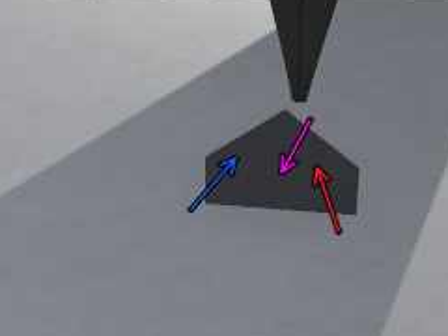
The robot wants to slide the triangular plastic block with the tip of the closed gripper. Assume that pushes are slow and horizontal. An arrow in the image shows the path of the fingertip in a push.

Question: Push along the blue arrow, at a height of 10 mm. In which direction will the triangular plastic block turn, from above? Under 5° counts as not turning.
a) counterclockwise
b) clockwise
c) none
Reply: b
